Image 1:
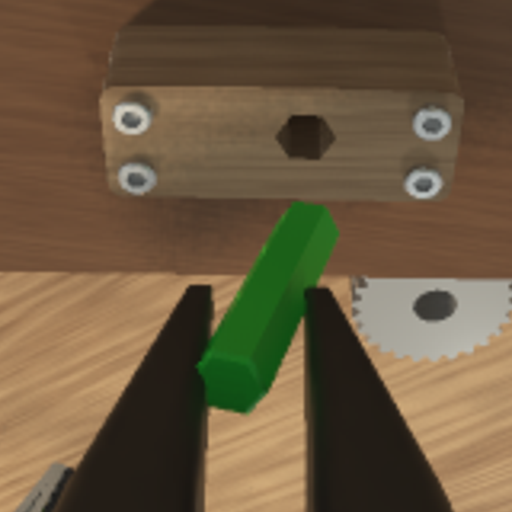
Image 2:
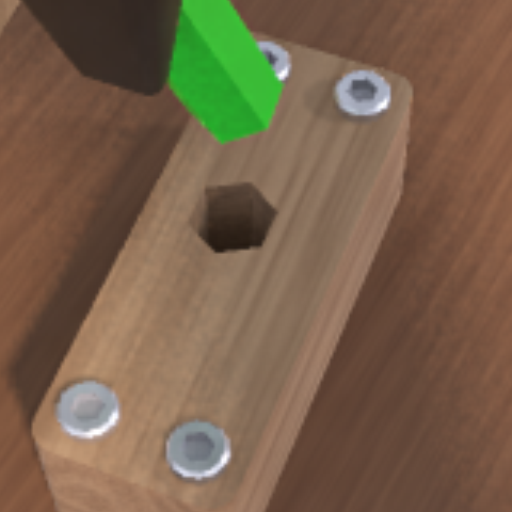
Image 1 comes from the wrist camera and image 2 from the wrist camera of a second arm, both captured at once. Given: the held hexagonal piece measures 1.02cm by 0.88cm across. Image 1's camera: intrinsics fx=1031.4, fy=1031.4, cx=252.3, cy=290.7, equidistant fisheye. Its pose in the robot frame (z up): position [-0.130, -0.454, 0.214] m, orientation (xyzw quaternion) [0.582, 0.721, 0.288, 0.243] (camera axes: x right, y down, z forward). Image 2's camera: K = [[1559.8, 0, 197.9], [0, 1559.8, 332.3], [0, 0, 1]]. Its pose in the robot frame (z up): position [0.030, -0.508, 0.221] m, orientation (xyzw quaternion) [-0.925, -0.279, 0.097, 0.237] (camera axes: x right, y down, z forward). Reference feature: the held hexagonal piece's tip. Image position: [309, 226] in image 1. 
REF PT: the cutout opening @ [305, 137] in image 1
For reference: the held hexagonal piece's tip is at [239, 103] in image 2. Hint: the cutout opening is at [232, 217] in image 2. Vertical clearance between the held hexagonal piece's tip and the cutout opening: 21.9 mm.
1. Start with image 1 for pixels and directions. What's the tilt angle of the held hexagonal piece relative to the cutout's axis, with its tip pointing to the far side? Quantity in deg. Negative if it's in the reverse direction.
14

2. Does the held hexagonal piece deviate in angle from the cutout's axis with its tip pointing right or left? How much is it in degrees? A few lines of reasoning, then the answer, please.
Tip at [309, 226]
30 mm back along its center line: [258, 326]
If it were straight, that would be at [314, 370]
The difference has a component of 53.6 px left
At about 7.46 px/mm, that's 53.6 / 7.46 = 7.2 mm
Its back end leans asin(7.2 / 30) = 14° that way, so its tip points right
Answer: right, 14°

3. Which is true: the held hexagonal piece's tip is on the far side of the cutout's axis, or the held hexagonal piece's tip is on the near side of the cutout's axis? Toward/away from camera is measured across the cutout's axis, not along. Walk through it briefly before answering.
Image 1: tip at [309, 226], cutout at [305, 137]
Image 2: tip at [239, 103], cutout at [232, 217]
Let g be the gap along the axis, d the offset away from image 1's camera, and s the offset to the right in image 1
s ≈ 0.0 mm
In image 1 it looks 14.0 mm out along the axis: 0.58 g + 0.81 d = 14.0
In image 2 it looks 11.8 mm out along the axis: 0.56 g - 0.29 d + 0.78 s = 11.8
Solving: g = 21.9 mm, d = 1.6 mm
Answer: far side
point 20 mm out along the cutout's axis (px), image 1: [308, 212]
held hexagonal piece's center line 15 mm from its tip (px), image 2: [188, 31]
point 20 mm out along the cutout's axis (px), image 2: [227, 111]
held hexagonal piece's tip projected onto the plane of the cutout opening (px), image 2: [244, 220]
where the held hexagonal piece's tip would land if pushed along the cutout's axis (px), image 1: [305, 144]

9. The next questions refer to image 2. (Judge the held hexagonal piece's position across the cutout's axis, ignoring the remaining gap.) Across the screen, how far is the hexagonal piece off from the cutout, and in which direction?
1.3 mm to the right

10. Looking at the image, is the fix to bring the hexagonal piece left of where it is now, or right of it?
The fix is to bring it left.

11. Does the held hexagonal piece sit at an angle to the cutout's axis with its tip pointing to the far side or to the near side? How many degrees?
far side, 9°

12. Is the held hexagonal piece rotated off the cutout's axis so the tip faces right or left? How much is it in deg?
right, 18°

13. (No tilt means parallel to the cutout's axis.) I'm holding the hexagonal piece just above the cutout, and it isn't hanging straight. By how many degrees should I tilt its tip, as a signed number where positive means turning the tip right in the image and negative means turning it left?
-18°
